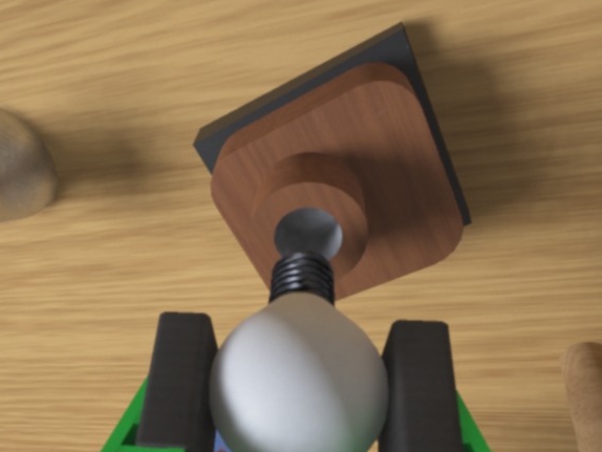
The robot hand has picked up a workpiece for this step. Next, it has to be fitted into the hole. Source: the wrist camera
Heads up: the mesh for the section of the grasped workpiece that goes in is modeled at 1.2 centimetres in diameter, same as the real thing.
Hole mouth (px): [307, 238]
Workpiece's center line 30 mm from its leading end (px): [296, 403]
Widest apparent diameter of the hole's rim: 68 px
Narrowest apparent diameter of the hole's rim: 59 px
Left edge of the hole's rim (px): [273, 237]
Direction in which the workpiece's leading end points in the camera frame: [0.12, -0.70, 0.71]
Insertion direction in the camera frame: [0.11, -0.61, 0.78]
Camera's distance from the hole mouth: 10.8 cm
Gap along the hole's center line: 8.8 mm
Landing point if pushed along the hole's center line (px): [303, 249]
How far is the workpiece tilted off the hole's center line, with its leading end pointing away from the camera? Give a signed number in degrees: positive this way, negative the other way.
-6
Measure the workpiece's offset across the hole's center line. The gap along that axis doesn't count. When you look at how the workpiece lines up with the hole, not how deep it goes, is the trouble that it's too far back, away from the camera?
Yes
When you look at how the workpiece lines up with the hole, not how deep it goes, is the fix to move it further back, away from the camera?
No
